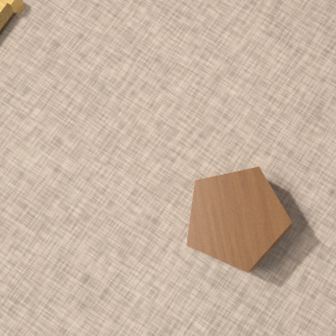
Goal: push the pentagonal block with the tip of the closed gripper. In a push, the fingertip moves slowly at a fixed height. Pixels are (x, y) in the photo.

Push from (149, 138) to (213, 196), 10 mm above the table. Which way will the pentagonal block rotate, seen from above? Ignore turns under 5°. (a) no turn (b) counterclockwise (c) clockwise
a
